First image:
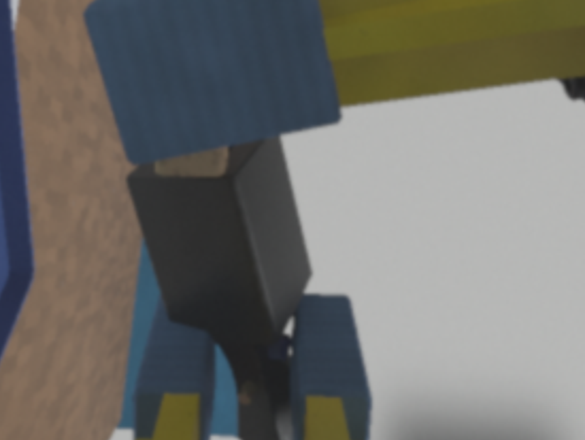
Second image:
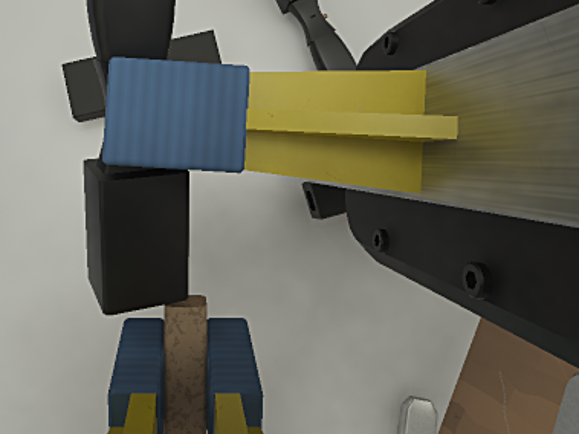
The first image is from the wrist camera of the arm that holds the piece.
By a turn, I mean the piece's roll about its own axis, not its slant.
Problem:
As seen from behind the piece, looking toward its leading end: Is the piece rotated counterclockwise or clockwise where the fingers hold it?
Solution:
Counterclockwise
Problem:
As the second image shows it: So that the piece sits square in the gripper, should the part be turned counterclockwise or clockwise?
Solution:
Clockwise
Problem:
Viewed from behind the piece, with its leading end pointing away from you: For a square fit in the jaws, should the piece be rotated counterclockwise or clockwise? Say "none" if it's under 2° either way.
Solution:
Clockwise
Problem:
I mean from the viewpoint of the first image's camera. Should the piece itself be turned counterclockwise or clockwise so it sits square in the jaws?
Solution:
Counterclockwise
